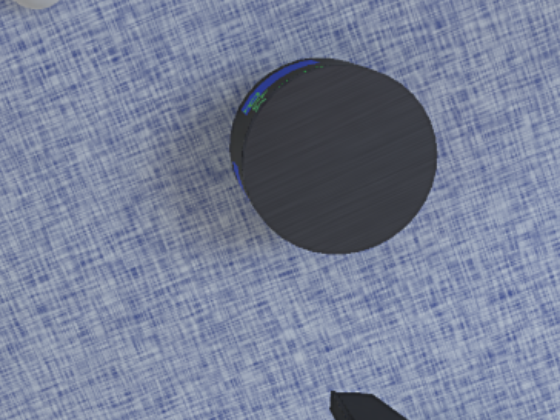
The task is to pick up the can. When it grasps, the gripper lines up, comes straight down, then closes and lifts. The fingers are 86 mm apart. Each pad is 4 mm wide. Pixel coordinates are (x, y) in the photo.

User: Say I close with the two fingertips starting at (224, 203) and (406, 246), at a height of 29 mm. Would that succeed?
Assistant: No
